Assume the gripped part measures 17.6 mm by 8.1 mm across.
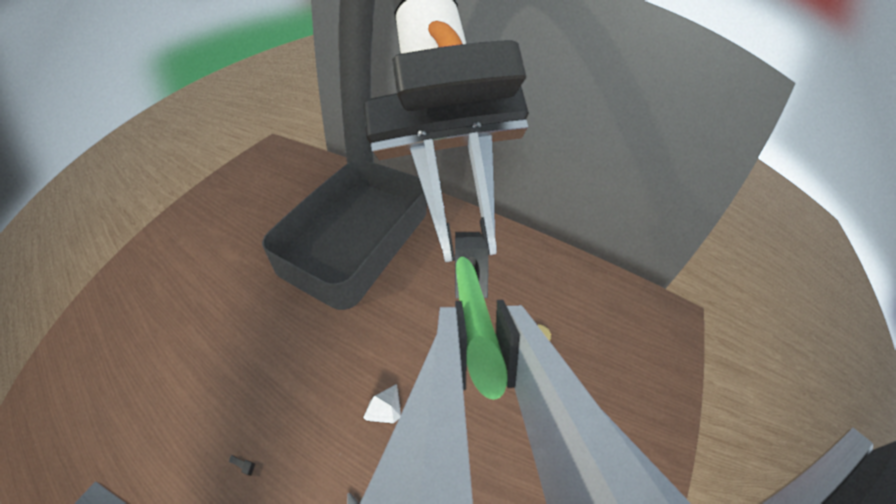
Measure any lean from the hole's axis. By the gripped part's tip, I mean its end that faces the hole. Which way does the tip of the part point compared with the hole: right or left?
Left
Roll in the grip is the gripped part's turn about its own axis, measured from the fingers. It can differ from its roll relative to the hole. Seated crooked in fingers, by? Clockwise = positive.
-17°
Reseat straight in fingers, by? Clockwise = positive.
+17°
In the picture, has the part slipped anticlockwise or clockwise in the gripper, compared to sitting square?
anticlockwise
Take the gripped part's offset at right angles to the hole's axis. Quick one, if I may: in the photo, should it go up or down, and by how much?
Down, 5.7 mm
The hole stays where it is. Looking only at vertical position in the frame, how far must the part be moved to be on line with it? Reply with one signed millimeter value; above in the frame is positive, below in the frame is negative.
-5.7 mm
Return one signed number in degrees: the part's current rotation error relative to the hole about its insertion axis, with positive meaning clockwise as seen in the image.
-17
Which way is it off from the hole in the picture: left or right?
Left
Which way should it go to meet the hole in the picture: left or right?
Right
